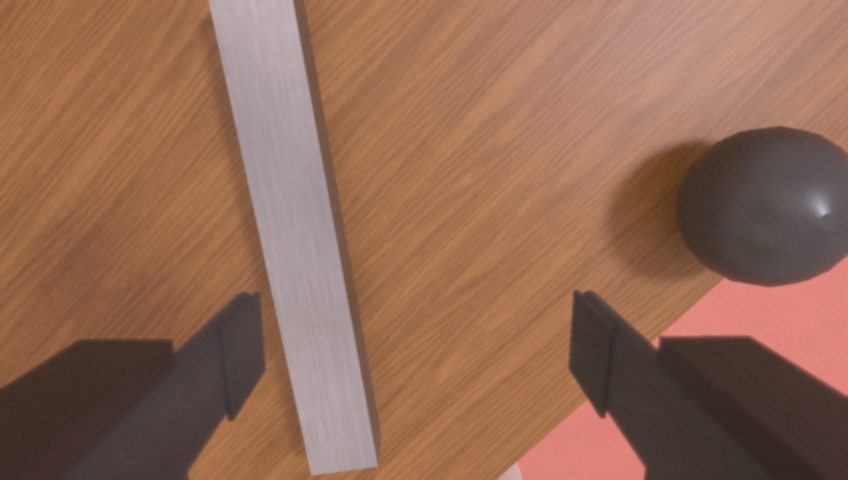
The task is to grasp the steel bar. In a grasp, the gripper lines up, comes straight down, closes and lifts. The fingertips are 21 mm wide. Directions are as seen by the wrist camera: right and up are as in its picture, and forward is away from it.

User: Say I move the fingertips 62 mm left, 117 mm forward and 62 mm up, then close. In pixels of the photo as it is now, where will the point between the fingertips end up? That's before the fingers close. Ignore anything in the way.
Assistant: (290, 156)

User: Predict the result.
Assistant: It swings in the fingers, since they grip too far from its center of mass.

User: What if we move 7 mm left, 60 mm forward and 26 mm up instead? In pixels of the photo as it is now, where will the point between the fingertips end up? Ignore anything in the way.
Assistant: (399, 229)

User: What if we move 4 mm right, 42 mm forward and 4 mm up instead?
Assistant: (431, 293)
